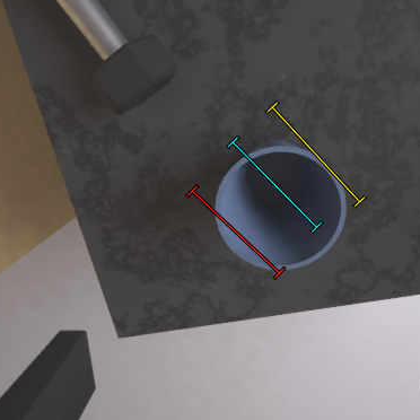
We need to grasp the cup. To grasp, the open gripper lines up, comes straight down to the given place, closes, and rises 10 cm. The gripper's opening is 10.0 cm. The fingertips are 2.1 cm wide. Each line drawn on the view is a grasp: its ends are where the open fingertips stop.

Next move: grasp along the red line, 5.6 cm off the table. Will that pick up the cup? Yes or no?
No
